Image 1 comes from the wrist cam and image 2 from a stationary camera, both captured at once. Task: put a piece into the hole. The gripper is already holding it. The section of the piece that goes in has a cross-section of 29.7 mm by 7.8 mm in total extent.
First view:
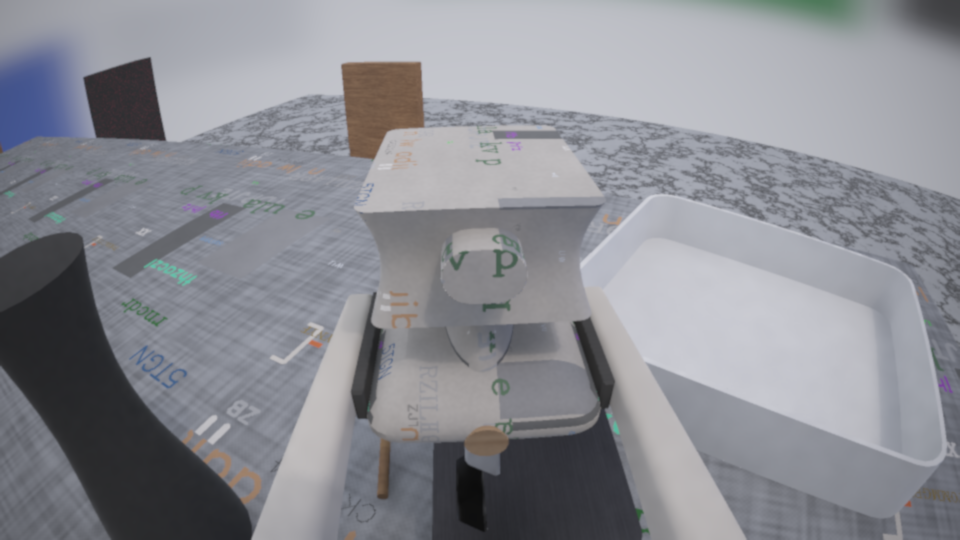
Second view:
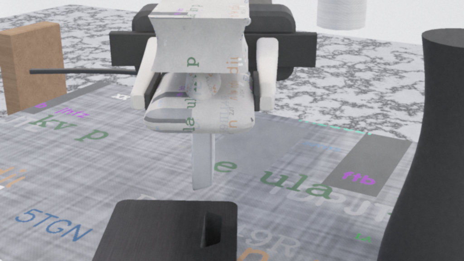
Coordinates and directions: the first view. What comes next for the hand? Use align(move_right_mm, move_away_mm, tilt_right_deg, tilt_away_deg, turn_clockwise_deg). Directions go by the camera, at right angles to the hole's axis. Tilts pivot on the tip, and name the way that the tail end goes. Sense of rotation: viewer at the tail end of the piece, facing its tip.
align(-3.1, -0.3, 0, 0, 0)
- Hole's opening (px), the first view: x=470, y=488
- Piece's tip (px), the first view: x=479, y=430
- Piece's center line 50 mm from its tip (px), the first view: x=476, y=260
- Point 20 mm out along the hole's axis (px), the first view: x=468, y=448
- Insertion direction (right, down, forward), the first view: [0.01, 0.85, 0.52]
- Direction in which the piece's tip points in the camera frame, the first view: [0.01, 0.85, 0.52]
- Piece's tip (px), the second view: x=204, y=174
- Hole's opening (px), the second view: x=212, y=228
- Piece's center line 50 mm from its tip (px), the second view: x=203, y=60
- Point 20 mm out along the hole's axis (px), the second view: x=211, y=188
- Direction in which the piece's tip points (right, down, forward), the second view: [-0.01, 0.93, 0.37]
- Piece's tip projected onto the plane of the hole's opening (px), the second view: x=205, y=229
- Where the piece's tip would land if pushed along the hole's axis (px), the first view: x=480, y=487

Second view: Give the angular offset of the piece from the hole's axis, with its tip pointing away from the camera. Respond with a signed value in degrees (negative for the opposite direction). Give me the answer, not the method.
0

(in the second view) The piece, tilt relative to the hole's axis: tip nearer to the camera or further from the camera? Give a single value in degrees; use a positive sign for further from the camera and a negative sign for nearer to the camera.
0
